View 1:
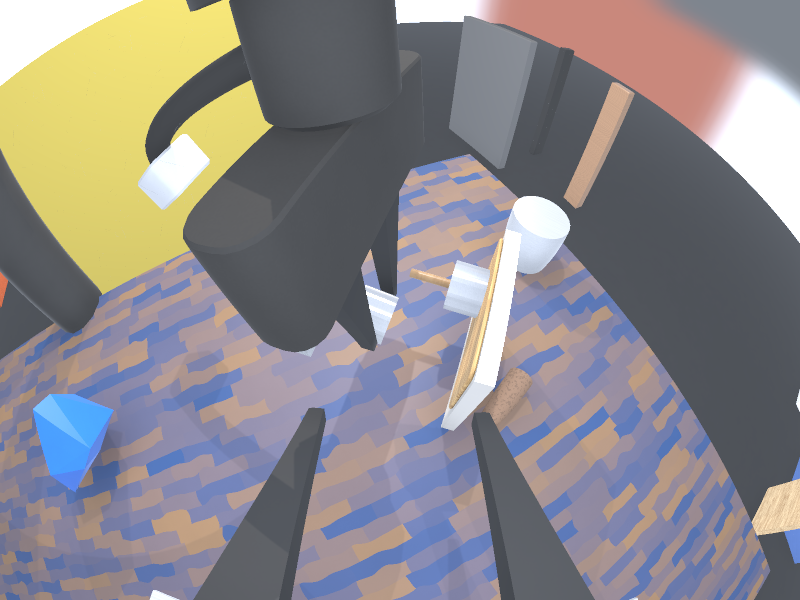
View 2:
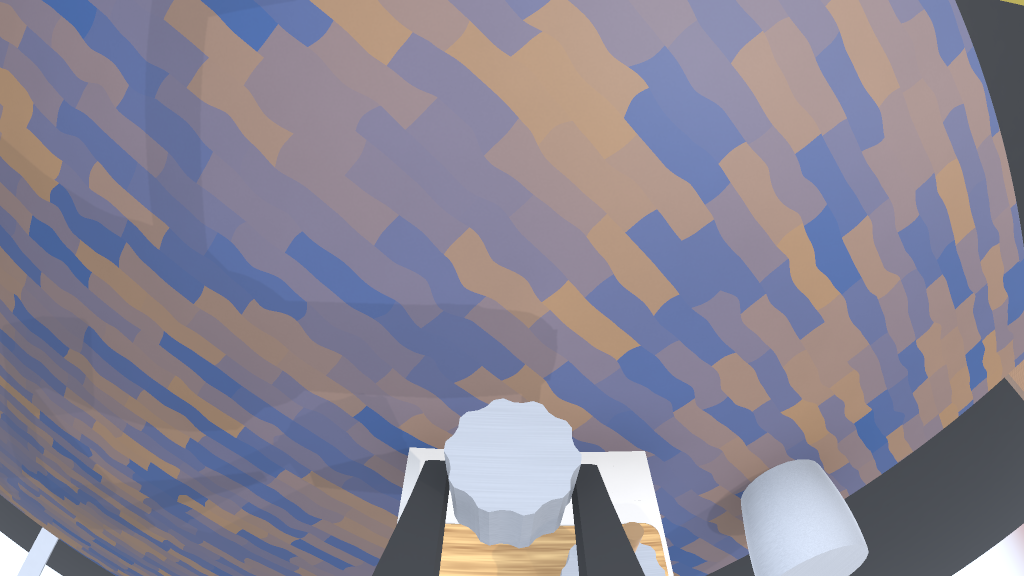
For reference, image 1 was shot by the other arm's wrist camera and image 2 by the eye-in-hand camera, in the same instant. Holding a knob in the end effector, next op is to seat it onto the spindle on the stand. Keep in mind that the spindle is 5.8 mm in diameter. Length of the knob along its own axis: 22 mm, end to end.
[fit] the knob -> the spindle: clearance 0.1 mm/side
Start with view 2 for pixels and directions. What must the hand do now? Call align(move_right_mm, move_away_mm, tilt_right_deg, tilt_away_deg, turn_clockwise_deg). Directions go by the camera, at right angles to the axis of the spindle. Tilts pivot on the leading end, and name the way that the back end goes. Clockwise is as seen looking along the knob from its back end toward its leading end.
align(34.0, -1.8, -2, 10, 0)
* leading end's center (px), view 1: (389, 321)
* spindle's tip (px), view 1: (410, 272)
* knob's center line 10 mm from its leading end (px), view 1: (374, 315)
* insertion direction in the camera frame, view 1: [0.95, 0.29, -0.14]
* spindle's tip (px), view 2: (633, 530)
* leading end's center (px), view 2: (510, 493)
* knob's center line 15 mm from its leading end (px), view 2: (511, 467)
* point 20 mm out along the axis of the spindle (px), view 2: (651, 486)
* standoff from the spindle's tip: 2.8 mm
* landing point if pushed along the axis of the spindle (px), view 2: (509, 499)
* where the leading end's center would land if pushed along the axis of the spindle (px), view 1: (393, 322)
